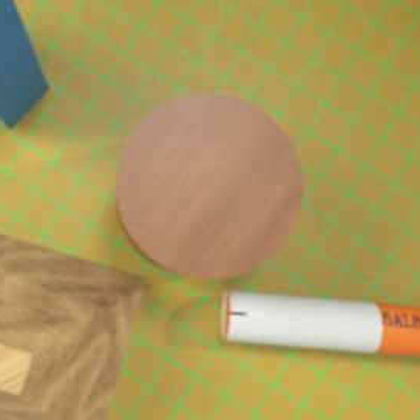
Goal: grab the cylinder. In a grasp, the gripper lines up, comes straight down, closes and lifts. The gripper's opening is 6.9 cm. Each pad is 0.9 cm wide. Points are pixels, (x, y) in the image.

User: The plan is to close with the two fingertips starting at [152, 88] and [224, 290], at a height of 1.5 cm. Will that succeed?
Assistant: Yes.
